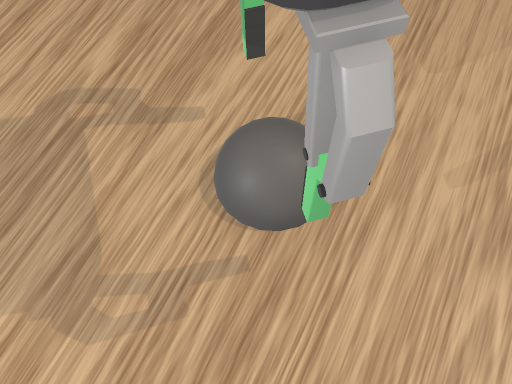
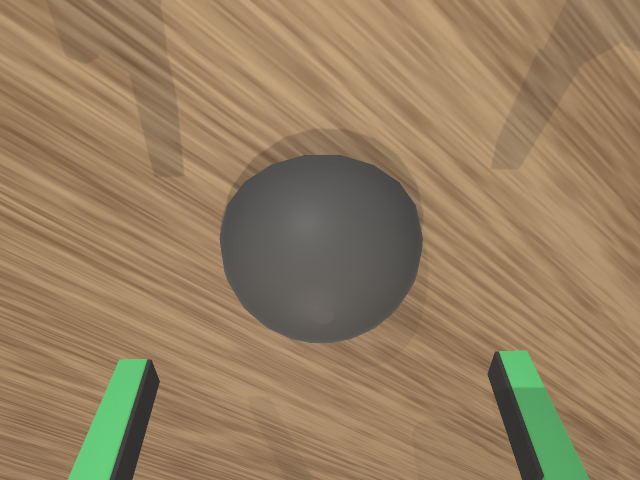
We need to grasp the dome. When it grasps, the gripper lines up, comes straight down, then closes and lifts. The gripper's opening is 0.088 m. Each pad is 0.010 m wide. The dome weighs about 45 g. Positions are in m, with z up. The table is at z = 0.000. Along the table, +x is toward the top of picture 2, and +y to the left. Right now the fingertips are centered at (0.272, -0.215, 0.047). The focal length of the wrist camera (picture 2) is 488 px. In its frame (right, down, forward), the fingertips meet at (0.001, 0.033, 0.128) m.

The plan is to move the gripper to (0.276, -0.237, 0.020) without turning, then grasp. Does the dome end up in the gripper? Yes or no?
No

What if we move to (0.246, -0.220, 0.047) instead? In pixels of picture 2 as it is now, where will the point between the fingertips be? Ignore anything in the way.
(340, 418)

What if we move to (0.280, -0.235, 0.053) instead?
(404, 368)
